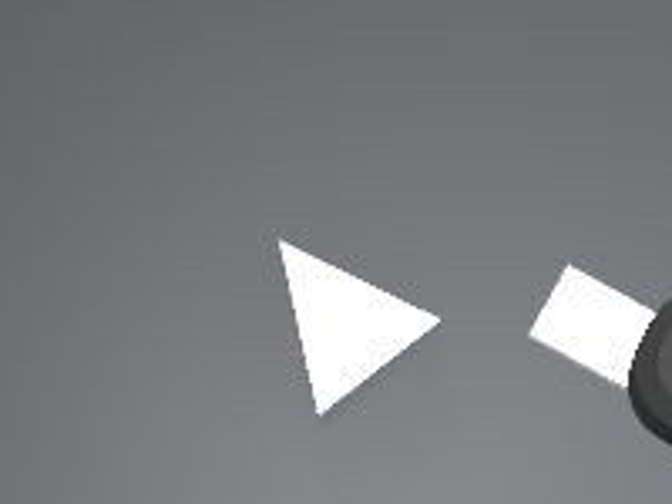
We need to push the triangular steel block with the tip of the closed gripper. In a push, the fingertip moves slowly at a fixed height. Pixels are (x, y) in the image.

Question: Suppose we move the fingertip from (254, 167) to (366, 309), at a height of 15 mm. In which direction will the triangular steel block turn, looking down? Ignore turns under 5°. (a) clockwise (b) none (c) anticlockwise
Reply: b
